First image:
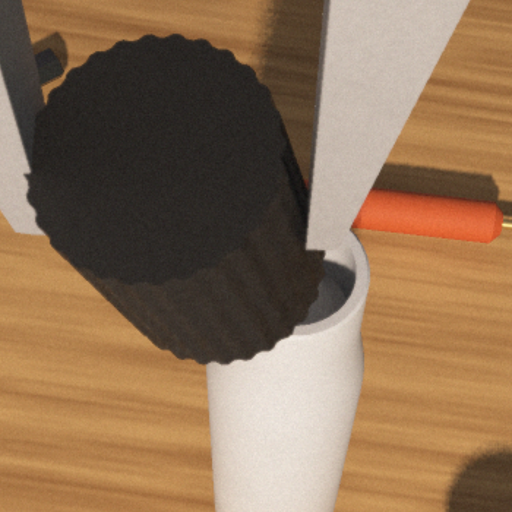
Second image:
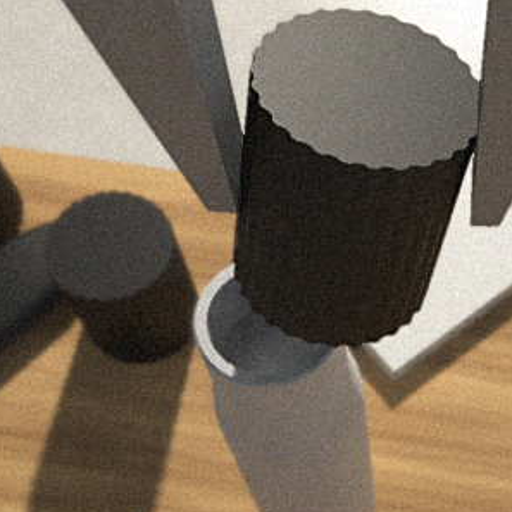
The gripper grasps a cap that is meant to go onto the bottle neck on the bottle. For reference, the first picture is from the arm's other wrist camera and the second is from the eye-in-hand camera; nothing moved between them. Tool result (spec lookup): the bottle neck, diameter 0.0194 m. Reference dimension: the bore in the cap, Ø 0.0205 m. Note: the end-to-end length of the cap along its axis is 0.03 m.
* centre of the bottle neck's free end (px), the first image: (293, 269)
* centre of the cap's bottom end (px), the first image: (220, 262)
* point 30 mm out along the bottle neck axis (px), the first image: (305, 116)
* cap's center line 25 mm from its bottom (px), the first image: (166, 178)
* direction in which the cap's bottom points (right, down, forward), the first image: [0.12, 0.19, 0.97]
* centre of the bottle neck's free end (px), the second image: (267, 318)
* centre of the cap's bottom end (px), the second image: (332, 269)
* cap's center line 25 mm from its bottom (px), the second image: (363, 119)
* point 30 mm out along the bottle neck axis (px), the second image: (232, 191)
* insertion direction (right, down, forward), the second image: [-0.06, 0.39, 0.92]
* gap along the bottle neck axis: 0.7 cm
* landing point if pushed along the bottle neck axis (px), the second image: (336, 295)
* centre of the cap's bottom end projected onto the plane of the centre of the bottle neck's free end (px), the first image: (221, 293)
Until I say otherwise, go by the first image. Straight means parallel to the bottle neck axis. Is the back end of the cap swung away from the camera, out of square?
No
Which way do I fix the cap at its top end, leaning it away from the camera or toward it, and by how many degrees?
Away from the camera, 12°
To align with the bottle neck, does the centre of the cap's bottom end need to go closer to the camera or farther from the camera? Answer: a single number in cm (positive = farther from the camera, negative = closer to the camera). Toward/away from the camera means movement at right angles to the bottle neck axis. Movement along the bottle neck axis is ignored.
0.4
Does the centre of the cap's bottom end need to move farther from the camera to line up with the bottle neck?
yes
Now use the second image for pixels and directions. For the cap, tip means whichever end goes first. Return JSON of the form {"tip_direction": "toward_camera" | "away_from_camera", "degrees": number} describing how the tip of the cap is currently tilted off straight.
{"tip_direction": "toward_camera", "degrees": 9}
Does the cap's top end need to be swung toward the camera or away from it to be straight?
The top end needs to be swung toward the camera.
